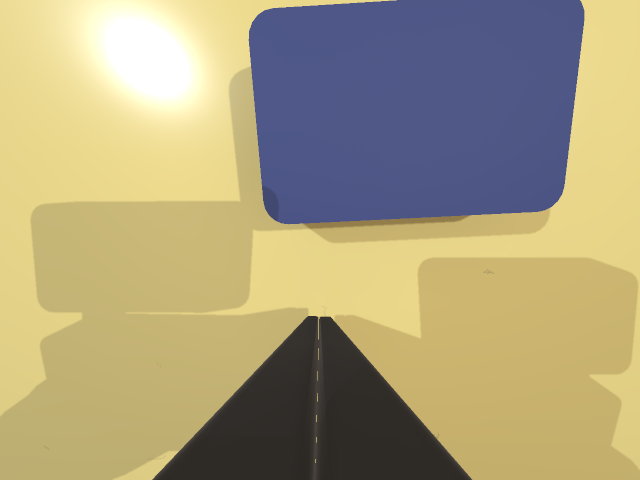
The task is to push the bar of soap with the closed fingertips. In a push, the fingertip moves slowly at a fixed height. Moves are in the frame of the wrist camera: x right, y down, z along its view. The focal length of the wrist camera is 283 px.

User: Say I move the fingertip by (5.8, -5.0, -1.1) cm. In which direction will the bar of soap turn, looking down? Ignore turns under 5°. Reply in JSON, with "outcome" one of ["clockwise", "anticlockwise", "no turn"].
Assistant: {"outcome": "anticlockwise"}

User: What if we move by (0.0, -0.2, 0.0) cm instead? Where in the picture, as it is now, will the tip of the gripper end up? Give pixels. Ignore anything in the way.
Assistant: (318, 322)

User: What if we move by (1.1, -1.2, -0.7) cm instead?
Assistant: (353, 297)

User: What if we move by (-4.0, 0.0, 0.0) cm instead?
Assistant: (207, 328)
